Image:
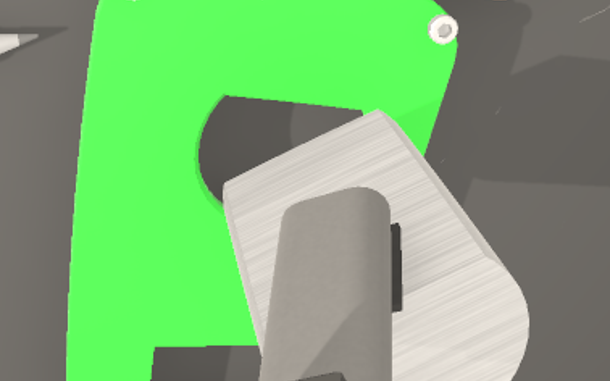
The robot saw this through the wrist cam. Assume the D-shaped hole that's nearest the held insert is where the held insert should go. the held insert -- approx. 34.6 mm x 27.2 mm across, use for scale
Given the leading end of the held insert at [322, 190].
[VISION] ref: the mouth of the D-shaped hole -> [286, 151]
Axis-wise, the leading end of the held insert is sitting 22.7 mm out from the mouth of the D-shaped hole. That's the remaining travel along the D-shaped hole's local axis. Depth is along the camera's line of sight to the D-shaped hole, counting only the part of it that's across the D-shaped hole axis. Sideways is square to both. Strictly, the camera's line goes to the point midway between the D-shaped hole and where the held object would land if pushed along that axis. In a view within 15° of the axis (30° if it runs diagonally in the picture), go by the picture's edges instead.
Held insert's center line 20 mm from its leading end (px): [351, 251]
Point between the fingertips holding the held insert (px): [382, 309]
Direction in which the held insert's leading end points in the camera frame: [-0.29, -0.63, 0.72]
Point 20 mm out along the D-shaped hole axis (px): [314, 198]
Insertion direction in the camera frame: [-0.35, -0.63, 0.69]
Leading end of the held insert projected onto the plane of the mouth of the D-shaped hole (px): [289, 137]
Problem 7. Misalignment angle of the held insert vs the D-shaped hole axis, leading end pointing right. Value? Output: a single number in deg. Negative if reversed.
3
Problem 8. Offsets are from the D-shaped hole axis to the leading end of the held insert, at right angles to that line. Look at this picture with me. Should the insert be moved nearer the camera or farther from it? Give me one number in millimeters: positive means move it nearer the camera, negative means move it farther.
-2 mm
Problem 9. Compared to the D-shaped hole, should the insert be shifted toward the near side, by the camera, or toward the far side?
Toward the far side, 2 mm.
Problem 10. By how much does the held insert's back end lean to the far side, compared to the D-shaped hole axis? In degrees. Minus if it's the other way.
-2
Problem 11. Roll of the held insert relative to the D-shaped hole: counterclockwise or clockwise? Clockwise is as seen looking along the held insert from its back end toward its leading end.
Counterclockwise
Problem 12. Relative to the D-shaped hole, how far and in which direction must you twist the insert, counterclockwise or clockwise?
Twist it 36° clockwise.
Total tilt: 4°
